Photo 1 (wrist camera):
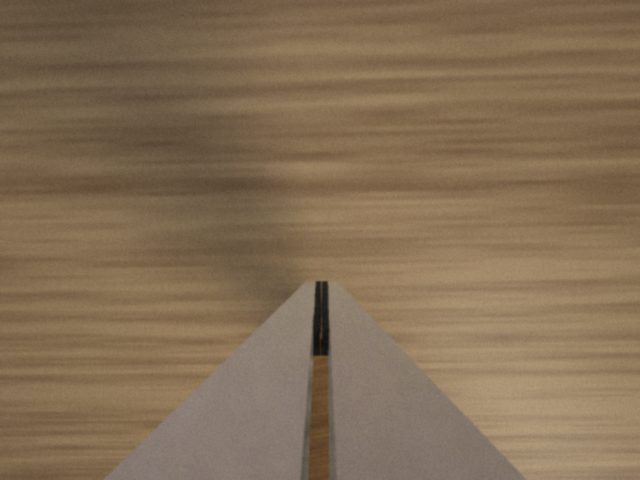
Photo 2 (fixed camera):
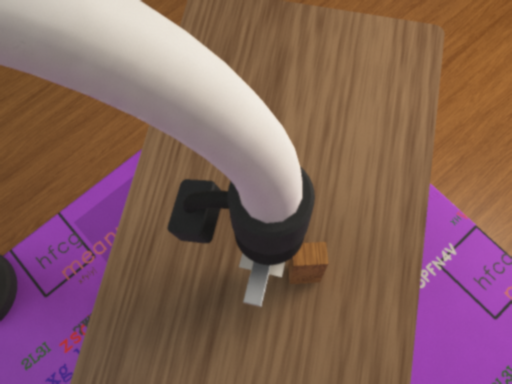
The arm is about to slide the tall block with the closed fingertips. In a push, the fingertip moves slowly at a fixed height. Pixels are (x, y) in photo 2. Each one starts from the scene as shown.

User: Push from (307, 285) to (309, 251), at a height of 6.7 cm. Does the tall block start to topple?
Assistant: Yes

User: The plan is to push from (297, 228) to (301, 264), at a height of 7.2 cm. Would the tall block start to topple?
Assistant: Yes.
